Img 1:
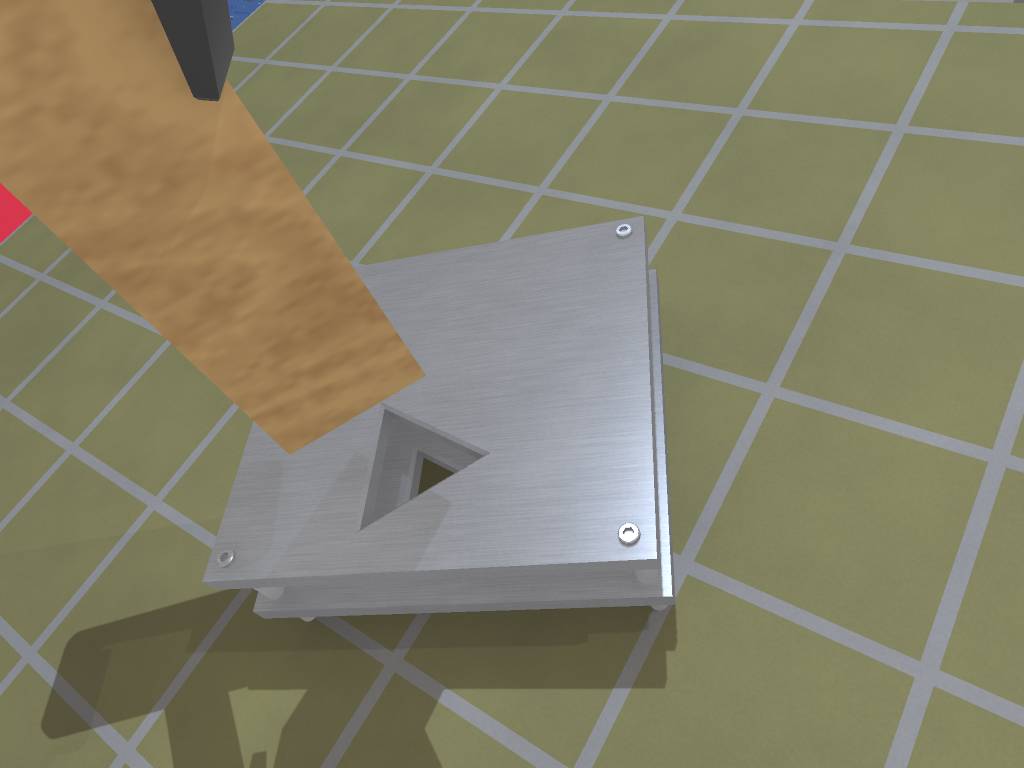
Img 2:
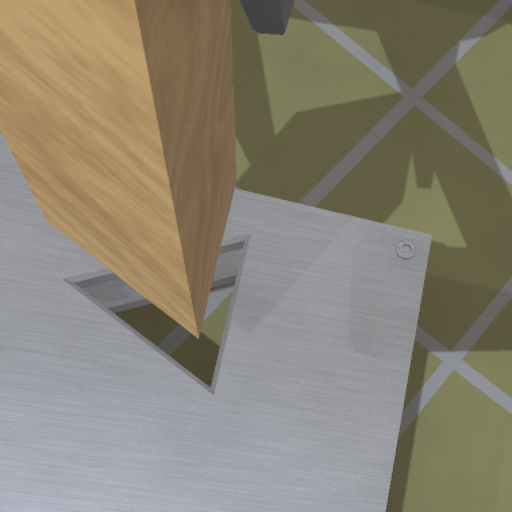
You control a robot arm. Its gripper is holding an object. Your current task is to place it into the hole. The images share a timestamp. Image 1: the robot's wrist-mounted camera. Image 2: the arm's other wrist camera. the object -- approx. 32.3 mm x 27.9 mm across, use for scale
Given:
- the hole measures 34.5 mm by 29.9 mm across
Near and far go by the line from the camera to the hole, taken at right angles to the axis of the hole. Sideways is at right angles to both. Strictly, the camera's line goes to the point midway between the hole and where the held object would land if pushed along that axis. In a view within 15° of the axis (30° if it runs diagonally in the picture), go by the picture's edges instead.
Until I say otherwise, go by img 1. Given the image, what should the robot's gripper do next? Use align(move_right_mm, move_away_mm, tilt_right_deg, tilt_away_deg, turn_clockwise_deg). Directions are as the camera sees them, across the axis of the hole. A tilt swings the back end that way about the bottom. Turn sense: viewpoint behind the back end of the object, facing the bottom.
align(-0.4, 0.4, 0, 0, 0)
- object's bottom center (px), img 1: (346, 385)
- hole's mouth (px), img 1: (407, 460)
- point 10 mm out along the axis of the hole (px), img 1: (390, 440)
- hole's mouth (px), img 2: (178, 301)
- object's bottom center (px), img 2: (163, 245)
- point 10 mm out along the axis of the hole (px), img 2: (174, 286)
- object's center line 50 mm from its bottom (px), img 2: (132, 115)
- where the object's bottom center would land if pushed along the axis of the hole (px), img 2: (175, 300)
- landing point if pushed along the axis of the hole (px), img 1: (409, 460)
